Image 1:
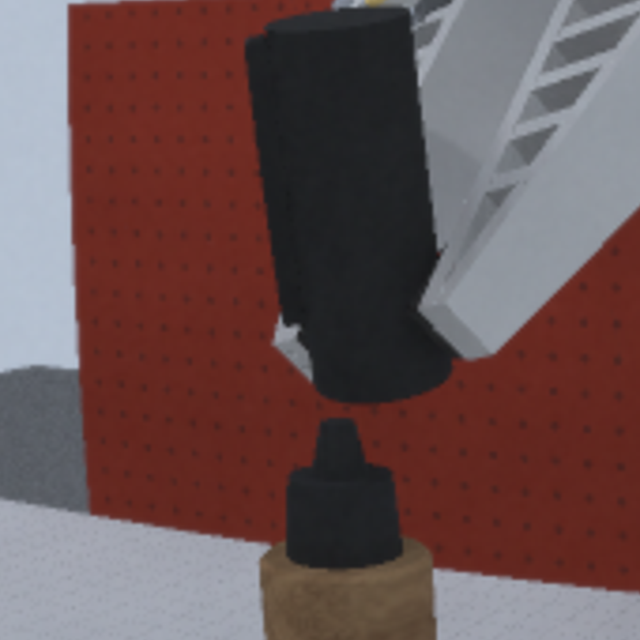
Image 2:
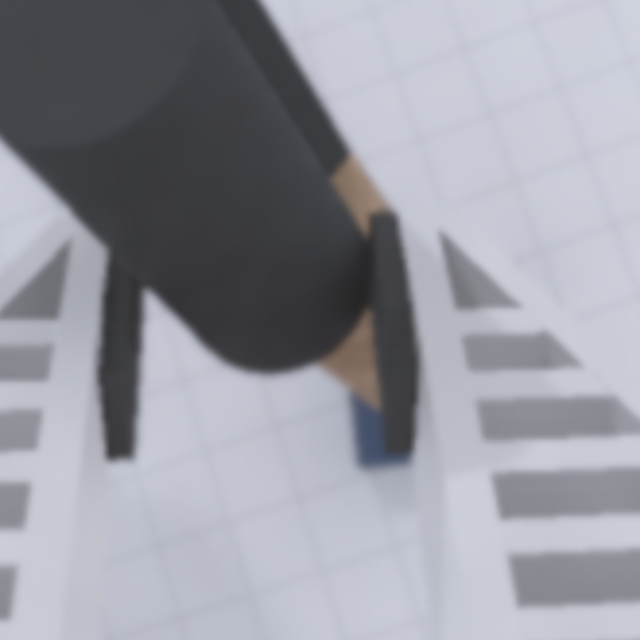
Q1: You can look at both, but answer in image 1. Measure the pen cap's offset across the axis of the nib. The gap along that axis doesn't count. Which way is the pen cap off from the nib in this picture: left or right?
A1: right

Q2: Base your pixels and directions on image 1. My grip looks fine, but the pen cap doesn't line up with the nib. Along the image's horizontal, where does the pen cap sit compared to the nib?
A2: To the right of it.

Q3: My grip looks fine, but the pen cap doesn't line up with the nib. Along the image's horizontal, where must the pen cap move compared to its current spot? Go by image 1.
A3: To the left of it.

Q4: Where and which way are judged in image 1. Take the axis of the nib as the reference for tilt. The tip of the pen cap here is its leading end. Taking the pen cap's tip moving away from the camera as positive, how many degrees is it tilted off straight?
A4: 10°

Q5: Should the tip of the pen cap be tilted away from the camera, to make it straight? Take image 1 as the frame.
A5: No

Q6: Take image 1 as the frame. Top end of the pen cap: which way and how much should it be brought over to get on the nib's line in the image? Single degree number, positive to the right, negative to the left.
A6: 6°

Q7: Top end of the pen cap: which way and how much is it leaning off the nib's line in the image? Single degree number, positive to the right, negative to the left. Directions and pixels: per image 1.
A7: -6°

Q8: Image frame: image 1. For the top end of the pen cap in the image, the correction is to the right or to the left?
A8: right

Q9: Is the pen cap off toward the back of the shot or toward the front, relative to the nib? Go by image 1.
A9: Toward the back

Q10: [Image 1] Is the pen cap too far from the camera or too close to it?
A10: Too far from the camera, by 11.0 mm.
